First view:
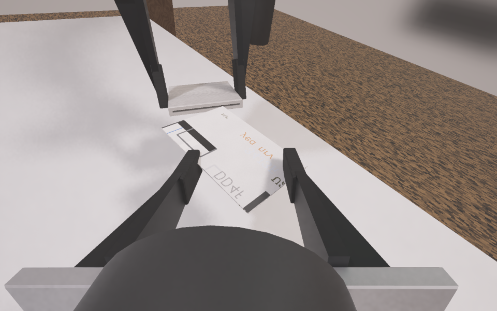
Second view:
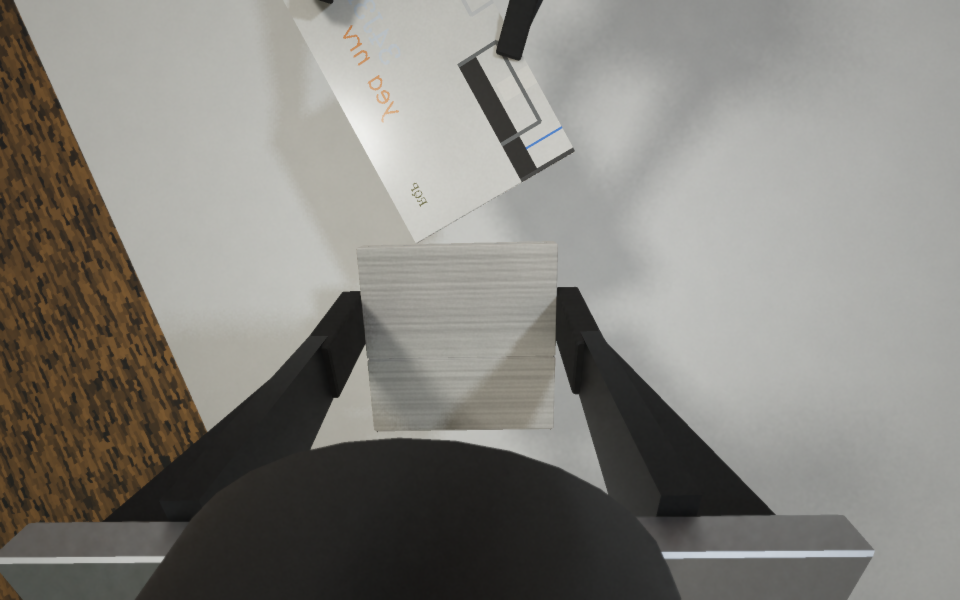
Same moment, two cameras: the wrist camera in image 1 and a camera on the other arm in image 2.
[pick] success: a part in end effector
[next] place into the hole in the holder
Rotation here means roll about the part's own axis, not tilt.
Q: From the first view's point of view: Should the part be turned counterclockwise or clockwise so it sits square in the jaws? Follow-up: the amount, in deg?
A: counterclockwise, 14.0°
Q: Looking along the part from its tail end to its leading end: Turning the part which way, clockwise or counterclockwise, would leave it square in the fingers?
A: counterclockwise
